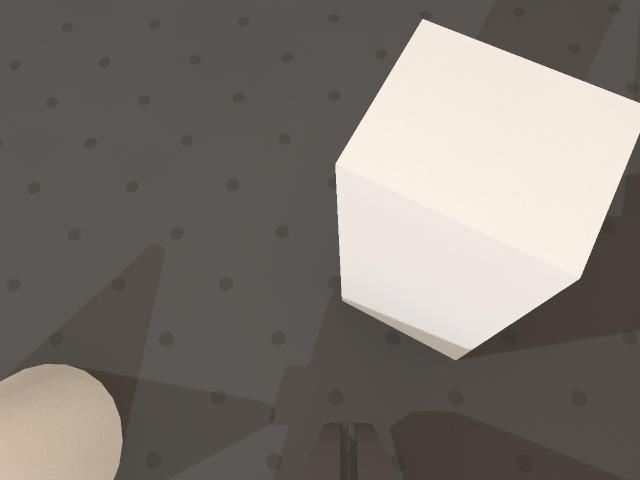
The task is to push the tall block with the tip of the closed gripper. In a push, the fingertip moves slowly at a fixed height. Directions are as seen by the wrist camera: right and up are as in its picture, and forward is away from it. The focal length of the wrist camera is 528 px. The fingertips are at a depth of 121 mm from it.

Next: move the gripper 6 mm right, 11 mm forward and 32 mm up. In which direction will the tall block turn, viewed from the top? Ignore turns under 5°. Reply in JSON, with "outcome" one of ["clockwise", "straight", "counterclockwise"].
{"outcome": "clockwise"}
